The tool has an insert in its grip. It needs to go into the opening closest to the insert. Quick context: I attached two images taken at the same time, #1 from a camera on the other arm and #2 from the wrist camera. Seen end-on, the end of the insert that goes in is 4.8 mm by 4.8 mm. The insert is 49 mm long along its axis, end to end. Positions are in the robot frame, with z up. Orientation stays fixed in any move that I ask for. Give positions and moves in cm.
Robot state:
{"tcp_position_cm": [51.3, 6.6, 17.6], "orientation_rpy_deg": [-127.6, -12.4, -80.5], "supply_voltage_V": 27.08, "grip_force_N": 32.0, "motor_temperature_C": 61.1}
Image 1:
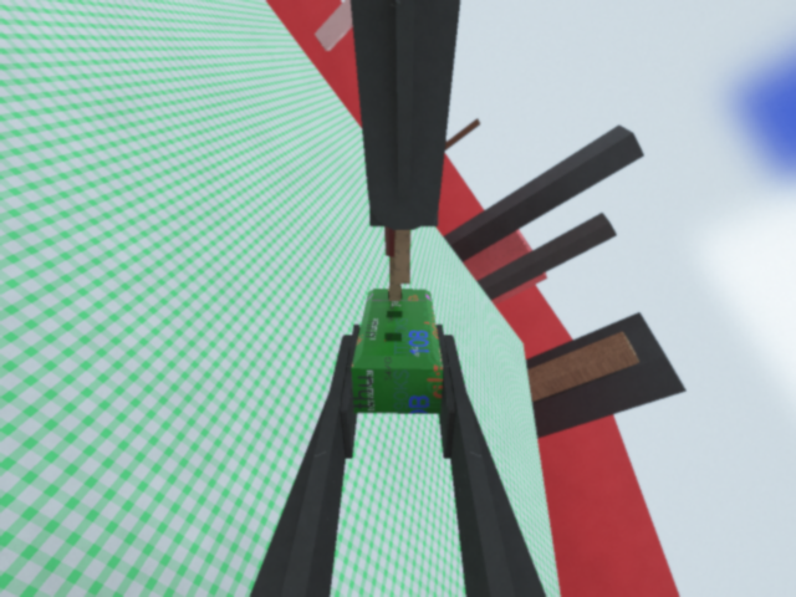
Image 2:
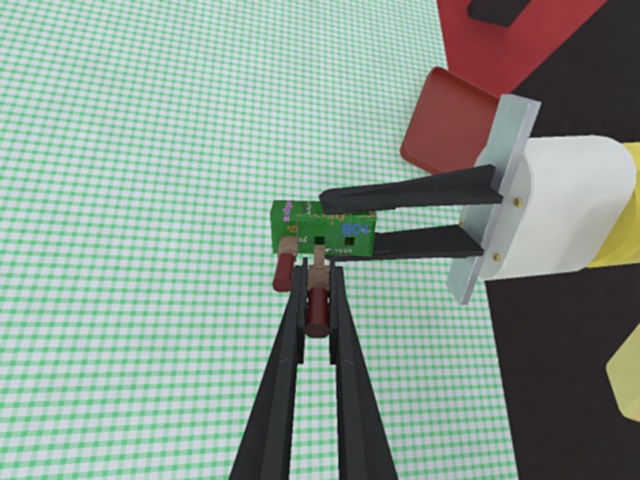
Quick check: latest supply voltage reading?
27.08 V

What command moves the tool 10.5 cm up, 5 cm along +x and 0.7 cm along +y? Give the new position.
[56.3, 7.3, 28.1]
